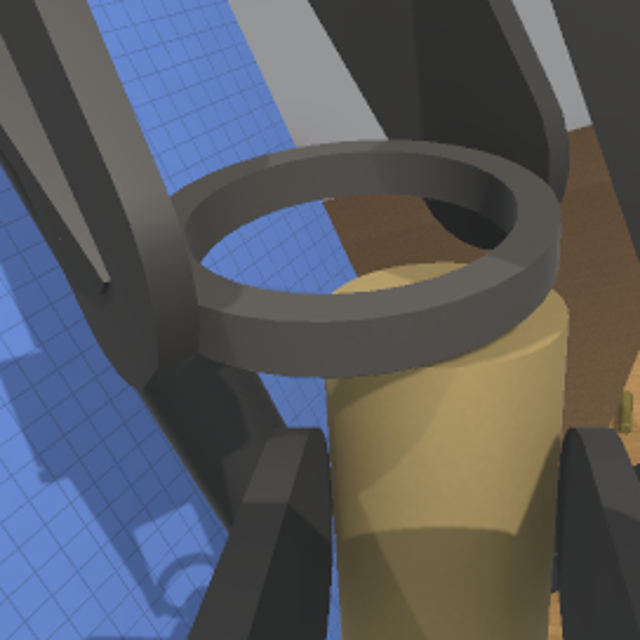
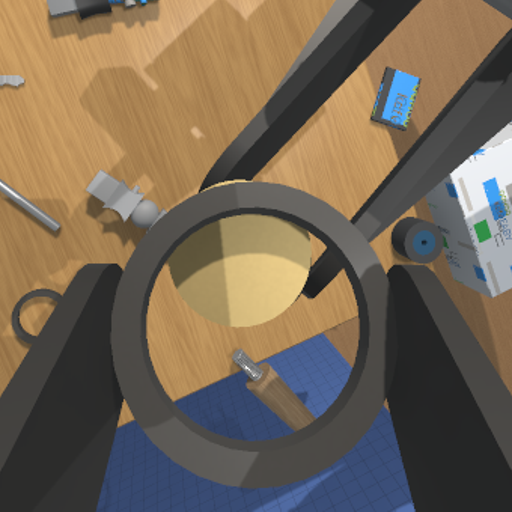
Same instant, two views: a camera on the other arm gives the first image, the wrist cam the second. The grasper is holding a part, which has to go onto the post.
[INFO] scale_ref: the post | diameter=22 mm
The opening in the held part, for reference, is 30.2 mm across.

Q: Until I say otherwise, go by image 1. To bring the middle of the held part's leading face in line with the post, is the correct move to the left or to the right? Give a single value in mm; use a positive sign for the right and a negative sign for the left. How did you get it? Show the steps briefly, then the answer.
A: Leading end at (358, 257), post at (444, 307)
Gap along the axis ≈ 2.6 mm
Pushed straight on, it lands at (359, 282)
Its miss has a component of 84.1 px to the left
Scale that way ≈ 10.76 px/mm
Offset = 84.1 / 10.76 = 7.8 mm
So: 7.8
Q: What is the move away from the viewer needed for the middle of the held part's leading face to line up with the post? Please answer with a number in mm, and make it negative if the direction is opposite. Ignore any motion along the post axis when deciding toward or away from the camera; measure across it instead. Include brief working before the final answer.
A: Leading end at (358, 257), post at (444, 307)
Gap along the axis ≈ 2.6 mm
Pushed straight on, it lands at (359, 282)
Its miss has a component of 26.6 px away from the viewer
Scale that way ≈ 4.33 px/mm
Offset = 26.6 / 4.33 = 6.1 mm
So: -6.1
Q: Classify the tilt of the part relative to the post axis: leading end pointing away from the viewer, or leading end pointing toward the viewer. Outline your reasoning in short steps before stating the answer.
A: If it were straight, the part would be seen about 69° from end-on
It's seen about 62° from end-on
Its rear end leans 69 - 62 = 7° toward the viewer, so its leading end points away from the viewer
So: Away
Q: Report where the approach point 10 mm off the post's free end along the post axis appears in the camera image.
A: (444, 199)
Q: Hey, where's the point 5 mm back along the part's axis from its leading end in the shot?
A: (354, 210)
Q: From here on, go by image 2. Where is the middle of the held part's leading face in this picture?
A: (253, 319)
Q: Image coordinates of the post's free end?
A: (238, 250)
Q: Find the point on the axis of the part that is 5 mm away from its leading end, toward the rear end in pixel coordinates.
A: (255, 320)
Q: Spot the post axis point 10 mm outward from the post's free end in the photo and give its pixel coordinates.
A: (232, 247)
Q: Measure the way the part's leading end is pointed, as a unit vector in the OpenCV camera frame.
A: [-0.03, 0.32, 0.95]
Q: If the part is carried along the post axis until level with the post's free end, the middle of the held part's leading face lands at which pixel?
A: (254, 317)
